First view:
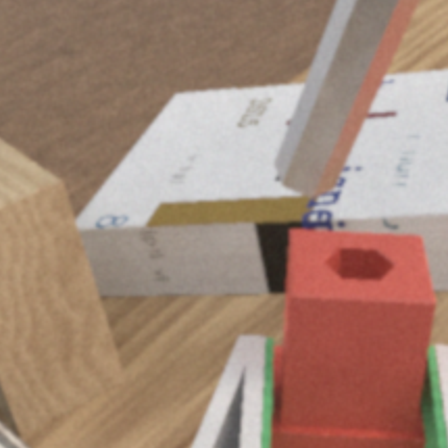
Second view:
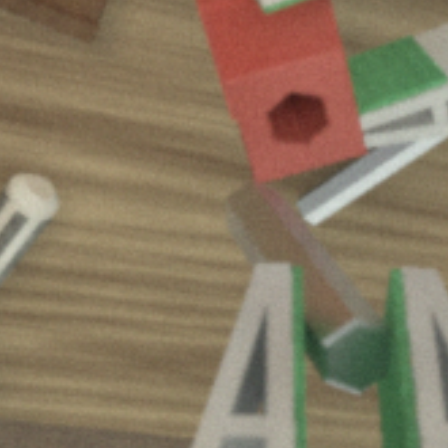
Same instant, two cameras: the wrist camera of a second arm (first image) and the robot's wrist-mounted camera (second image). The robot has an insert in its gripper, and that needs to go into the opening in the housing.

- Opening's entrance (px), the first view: (359, 262)
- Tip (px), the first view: (302, 179)
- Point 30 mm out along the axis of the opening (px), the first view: (383, 47)
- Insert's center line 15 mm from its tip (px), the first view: (340, 90)
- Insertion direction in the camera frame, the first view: [-0.02, 0.82, 0.56]
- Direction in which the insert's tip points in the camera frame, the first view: [-0.28, 0.68, 0.68]
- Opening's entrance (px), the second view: (298, 119)
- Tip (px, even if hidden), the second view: (252, 208)
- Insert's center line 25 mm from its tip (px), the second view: (293, 266)
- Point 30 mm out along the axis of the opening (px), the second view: (335, 240)
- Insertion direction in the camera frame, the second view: [-0.09, -0.60, 0.79]
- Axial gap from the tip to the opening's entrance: 7.1 mm
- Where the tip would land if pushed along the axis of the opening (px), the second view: (245, 181)
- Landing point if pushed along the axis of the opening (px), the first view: (299, 223)
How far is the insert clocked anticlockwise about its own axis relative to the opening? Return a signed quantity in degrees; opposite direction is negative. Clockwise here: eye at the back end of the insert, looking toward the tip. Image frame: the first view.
-13
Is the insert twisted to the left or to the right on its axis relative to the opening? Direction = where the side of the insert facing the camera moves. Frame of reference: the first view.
Left
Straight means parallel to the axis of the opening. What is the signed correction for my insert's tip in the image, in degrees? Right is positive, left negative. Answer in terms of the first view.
16°
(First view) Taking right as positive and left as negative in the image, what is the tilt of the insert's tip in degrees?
-16°
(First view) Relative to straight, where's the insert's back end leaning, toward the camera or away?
It's leaning toward the camera.
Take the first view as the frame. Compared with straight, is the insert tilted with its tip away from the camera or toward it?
It's tilted with its tip away from the camera.
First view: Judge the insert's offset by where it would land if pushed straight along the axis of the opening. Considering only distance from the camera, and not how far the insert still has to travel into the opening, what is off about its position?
It is too far from the camera
